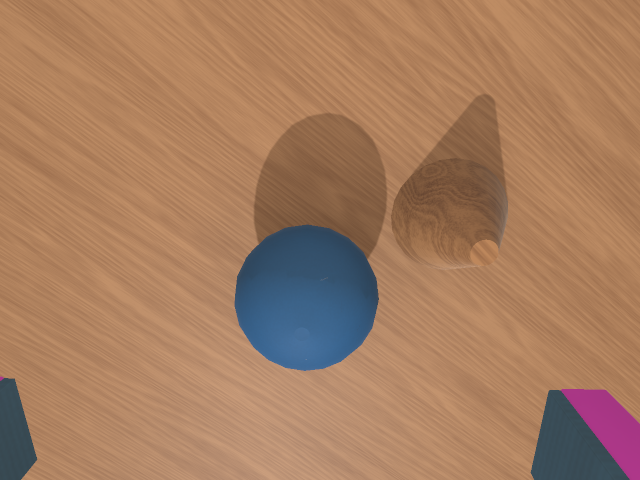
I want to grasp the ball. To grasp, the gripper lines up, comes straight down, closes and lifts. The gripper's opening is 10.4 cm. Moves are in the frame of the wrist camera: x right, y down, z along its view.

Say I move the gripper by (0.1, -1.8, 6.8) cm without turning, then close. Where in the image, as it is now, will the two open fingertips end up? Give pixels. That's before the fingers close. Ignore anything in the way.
(159, 290) and (443, 295)

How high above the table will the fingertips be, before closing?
4.8 cm

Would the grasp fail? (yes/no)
yes

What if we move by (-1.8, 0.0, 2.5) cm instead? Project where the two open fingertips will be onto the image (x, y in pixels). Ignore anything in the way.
(27, 378) and (419, 387)

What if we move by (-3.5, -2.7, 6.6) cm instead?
(57, 269) and (344, 273)
